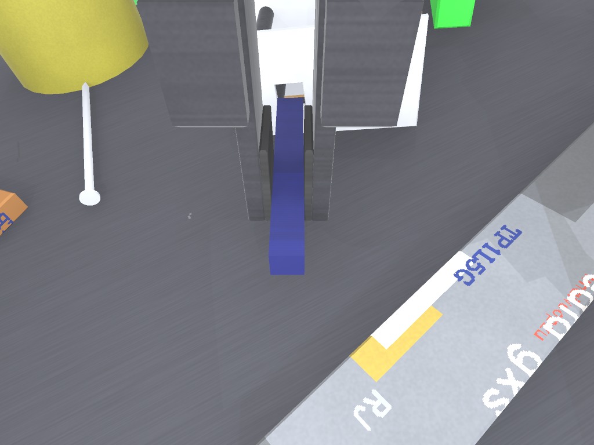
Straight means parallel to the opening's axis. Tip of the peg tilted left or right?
Left
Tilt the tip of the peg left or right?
Right
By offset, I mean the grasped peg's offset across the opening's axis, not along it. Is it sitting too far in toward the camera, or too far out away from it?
Too far out away from it
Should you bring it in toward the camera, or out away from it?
In toward the camera
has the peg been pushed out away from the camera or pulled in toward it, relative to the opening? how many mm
pushed out away from the camera, 3 mm
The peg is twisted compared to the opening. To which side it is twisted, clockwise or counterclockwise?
Clockwise
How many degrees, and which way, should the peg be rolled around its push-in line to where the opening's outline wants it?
7° counterclockwise.
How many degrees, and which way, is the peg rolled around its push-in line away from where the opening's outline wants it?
7° clockwise.
